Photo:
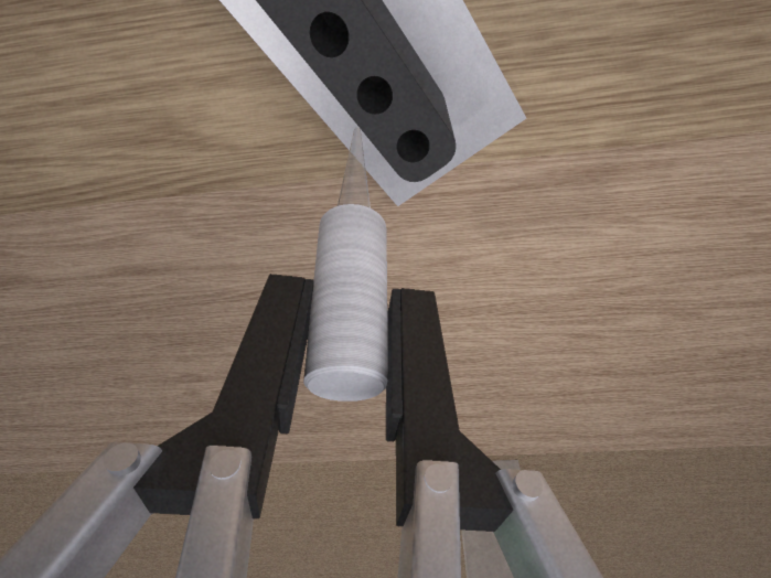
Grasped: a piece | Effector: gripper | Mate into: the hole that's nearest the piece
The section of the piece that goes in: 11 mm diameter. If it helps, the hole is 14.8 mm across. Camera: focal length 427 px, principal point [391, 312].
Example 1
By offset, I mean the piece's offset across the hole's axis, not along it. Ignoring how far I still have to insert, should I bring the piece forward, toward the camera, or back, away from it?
I should bring it back.

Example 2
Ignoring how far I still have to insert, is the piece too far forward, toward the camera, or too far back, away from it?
It's too far forward.

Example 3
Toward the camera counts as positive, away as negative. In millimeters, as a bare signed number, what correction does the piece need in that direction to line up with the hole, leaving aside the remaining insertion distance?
-2.1

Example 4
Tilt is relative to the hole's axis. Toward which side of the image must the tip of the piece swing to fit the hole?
Right

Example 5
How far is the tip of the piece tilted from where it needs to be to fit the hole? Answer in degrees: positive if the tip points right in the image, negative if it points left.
-3°

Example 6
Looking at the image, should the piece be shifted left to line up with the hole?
No

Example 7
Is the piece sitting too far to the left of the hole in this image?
Yes

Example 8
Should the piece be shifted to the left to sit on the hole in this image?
No

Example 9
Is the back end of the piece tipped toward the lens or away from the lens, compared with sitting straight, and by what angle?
Away from the lens, 13°

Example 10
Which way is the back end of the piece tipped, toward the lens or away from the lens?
Away from the lens
